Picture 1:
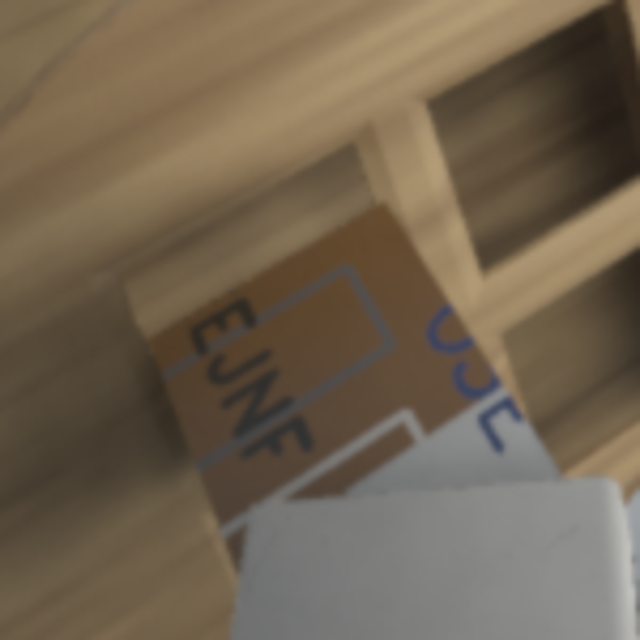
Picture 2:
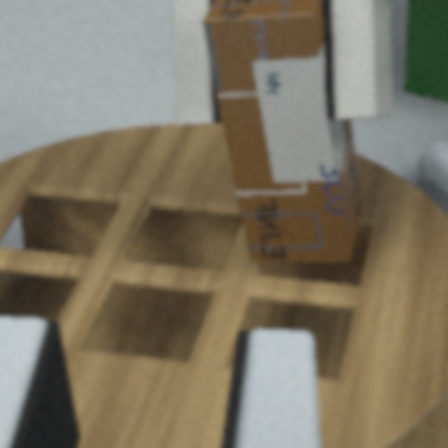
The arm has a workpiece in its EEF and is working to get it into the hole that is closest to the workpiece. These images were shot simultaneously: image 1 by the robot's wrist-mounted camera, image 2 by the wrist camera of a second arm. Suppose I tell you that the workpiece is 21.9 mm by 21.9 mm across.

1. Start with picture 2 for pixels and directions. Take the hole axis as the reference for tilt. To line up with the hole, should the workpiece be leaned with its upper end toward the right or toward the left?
Its upper end should be leaned toward the right.

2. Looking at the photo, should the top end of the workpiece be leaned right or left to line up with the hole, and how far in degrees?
Right, 8°

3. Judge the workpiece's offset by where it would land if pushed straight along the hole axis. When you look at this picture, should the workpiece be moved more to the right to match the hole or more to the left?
right

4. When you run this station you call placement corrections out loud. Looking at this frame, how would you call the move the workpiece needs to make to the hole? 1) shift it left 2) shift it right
2

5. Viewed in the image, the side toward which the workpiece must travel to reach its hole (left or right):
Right
